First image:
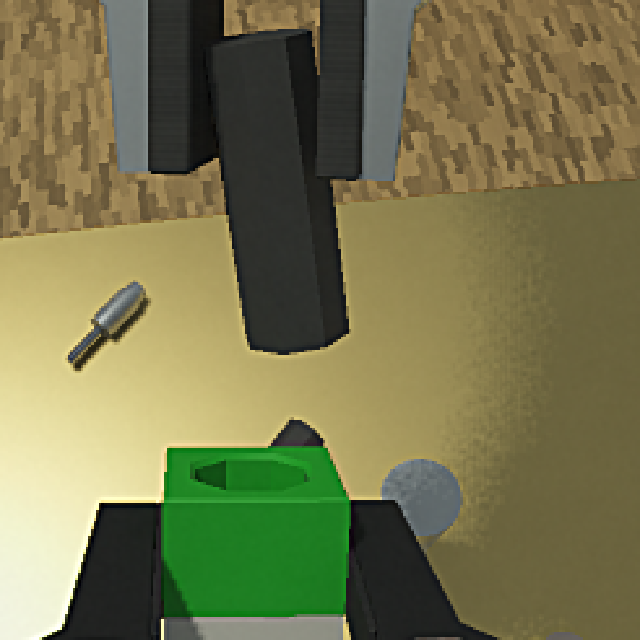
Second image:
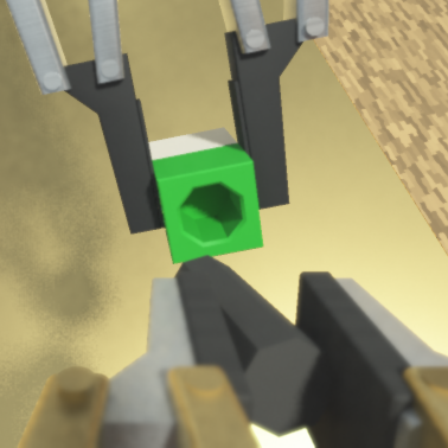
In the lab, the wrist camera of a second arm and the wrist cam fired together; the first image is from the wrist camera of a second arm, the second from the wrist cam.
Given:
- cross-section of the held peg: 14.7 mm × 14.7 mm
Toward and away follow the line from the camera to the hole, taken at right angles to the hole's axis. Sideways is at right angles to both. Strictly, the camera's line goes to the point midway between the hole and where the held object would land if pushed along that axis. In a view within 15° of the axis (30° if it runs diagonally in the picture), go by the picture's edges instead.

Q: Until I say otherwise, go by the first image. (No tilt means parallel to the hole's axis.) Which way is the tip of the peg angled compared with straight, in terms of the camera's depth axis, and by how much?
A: Away from the camera, 11°

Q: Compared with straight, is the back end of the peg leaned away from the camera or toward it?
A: Toward the camera

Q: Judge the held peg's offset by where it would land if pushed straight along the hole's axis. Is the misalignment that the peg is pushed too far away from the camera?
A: Yes

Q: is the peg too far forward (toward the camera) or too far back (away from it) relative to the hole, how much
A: too far back, 10 mm

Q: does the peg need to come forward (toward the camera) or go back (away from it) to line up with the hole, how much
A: forward, 10 mm

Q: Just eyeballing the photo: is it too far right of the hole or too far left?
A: It's too far right.

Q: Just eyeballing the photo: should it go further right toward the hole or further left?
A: It should go further left.

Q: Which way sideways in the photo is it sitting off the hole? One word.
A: right

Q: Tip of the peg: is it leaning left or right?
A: Right.

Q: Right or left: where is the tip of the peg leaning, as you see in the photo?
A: right

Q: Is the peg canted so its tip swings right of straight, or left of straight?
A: Right
